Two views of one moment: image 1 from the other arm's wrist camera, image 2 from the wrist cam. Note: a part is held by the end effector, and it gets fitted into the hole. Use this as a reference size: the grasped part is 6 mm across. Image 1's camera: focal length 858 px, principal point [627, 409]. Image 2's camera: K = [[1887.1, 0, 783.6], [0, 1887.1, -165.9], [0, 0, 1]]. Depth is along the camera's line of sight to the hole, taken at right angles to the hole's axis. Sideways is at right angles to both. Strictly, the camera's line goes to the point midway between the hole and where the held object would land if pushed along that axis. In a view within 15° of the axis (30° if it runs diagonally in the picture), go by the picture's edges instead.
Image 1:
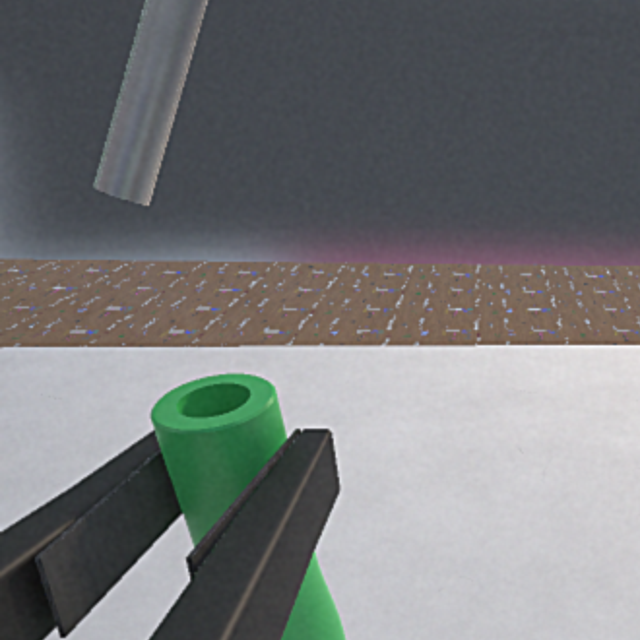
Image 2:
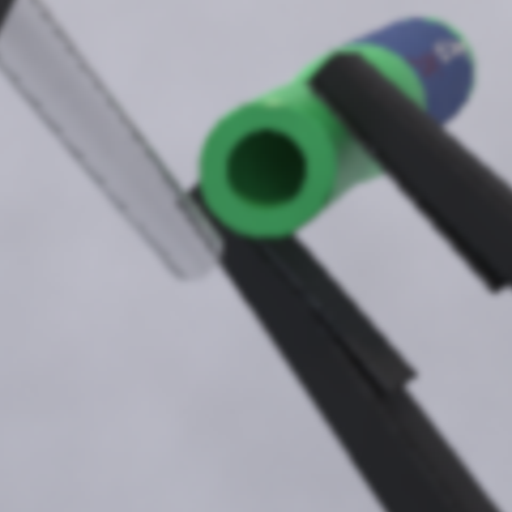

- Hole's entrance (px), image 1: [214, 399]
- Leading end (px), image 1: [121, 196]
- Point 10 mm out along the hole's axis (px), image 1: [195, 336]
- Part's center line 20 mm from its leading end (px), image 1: [167, 33]
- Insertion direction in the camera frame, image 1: [0.00, 0.86, 0.51]
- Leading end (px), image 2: [193, 253]
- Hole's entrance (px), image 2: [266, 169]
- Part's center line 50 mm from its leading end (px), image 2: [33, 51]
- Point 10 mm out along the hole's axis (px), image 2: [243, 183]
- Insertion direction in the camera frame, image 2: [-0.01, 0.01, 1.00]
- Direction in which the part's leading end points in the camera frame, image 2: [-0.01, 0.52, 0.85]
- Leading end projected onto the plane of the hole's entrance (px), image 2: [268, 201]
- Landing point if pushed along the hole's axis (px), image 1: [187, 410]
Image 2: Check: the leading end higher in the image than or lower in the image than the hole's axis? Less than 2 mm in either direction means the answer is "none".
Lower
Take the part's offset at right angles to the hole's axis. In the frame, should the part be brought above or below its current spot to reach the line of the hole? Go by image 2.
Above
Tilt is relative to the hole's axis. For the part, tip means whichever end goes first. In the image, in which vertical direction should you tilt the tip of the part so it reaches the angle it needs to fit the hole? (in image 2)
Up
